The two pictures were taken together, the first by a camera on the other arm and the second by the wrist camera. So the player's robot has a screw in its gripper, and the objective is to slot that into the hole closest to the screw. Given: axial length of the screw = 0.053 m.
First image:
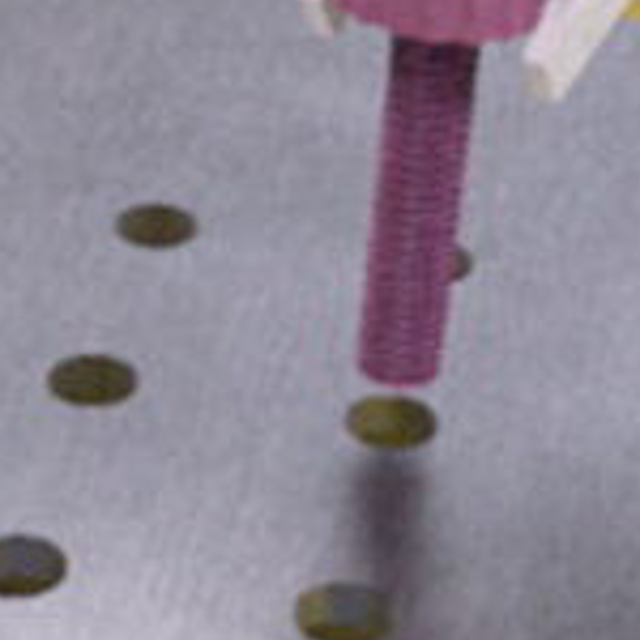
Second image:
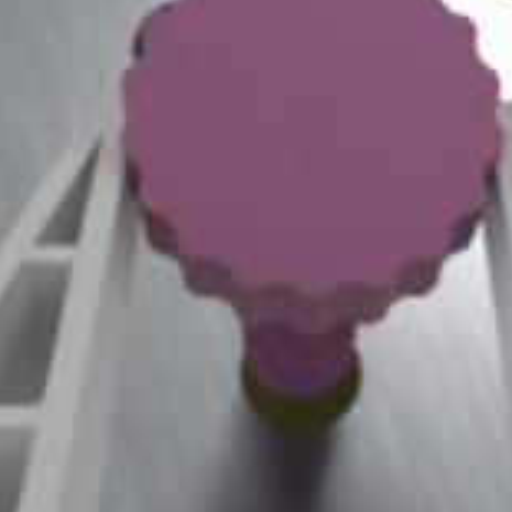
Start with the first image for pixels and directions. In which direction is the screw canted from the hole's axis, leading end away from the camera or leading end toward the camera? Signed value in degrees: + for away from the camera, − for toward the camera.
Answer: -5.6

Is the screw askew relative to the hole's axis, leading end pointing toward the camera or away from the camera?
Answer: toward

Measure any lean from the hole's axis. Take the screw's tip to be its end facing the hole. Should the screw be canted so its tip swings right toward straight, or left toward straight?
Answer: Right

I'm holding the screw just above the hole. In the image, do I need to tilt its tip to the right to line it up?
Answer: Yes
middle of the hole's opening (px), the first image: (391, 421)
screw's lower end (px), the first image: (397, 370)
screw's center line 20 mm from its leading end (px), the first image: (416, 210)
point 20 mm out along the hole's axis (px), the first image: (404, 274)
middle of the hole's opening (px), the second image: (301, 372)
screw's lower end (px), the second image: (298, 341)
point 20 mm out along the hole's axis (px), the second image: (302, 284)
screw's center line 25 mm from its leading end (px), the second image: (304, 250)
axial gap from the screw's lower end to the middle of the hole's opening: 7.4 mm
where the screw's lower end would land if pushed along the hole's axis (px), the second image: (298, 371)
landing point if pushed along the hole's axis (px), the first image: (392, 423)

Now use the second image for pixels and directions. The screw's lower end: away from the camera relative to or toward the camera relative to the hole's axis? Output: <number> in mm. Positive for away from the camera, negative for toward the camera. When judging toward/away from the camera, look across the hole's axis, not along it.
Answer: 0.1
